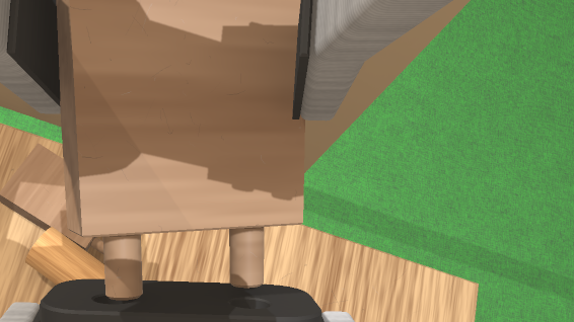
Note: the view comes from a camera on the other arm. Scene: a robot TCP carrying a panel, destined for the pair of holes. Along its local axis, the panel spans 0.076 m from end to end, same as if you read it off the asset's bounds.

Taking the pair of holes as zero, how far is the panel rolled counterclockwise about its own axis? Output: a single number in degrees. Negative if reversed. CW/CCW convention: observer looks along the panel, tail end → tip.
21
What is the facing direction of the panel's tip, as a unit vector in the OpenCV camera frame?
[0.02, 0.98, 0.20]
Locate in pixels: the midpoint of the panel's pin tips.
(187, 290)
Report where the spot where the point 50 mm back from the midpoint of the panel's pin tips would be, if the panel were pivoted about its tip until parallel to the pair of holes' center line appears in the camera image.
(197, 17)
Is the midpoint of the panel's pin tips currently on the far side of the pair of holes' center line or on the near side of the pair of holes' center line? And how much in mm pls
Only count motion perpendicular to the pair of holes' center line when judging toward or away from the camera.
Far side, 5 mm
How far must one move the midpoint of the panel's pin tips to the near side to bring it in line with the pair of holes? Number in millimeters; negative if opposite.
5
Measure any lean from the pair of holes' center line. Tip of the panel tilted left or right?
Right
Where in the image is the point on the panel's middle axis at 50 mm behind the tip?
(182, 19)
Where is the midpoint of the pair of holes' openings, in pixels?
(182, 300)
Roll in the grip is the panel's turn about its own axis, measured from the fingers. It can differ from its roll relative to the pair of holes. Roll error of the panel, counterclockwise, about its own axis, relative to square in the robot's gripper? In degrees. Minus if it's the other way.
29
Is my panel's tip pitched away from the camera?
No.
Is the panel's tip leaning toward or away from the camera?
It's leaning toward the camera.
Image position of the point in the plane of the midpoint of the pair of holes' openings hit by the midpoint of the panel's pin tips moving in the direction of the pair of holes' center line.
(187, 294)
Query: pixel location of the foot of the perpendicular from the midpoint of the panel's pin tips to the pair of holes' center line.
(182, 296)
